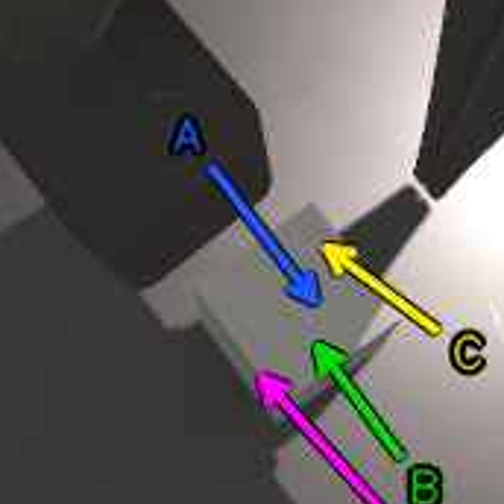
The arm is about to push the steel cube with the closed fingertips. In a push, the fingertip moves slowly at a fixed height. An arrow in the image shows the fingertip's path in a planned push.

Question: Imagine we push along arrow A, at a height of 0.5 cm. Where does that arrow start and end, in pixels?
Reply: From [213, 169] to [314, 300]

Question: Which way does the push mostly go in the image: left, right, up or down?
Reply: down

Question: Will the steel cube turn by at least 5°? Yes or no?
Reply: Yes
